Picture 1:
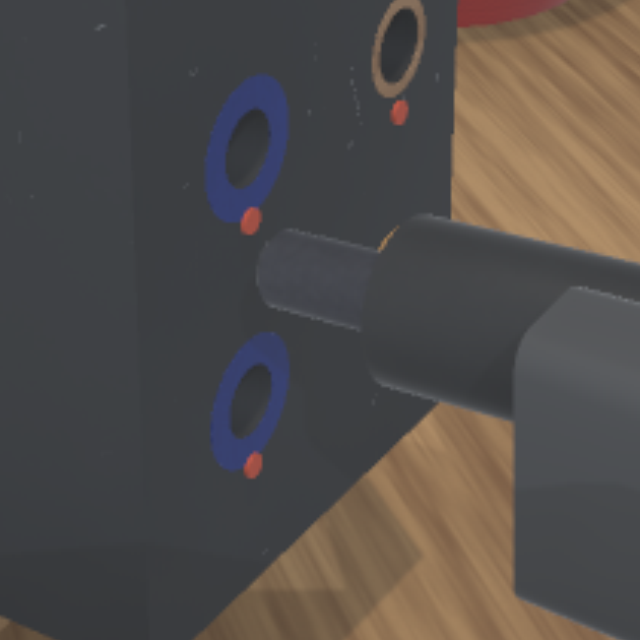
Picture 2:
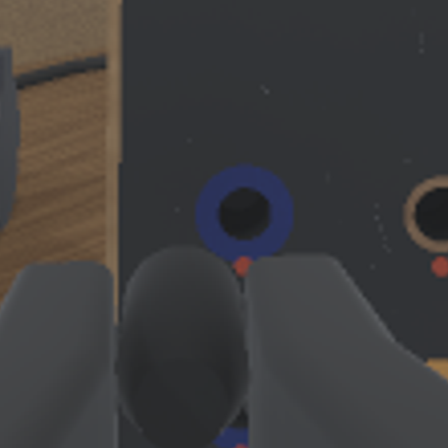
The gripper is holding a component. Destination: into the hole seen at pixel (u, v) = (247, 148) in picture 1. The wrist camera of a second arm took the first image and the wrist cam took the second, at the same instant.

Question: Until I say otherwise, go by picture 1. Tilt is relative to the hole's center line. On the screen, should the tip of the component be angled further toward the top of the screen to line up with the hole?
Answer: Yes

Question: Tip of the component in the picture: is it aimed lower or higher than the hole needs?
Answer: lower

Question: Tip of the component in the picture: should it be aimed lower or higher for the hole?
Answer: higher

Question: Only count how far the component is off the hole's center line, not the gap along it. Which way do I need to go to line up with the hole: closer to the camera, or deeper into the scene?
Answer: Deeper into the scene.

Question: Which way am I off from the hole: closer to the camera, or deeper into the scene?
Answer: Closer to the camera.

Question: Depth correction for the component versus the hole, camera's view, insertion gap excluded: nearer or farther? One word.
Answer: farther

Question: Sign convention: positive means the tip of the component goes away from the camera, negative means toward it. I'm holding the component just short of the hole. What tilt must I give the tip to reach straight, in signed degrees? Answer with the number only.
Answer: -4.4

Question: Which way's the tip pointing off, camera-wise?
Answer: Away from the camera.

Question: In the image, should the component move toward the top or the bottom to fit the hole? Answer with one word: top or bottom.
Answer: top

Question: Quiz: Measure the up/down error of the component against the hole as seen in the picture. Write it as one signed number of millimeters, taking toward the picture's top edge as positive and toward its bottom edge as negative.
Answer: -7.4 mm
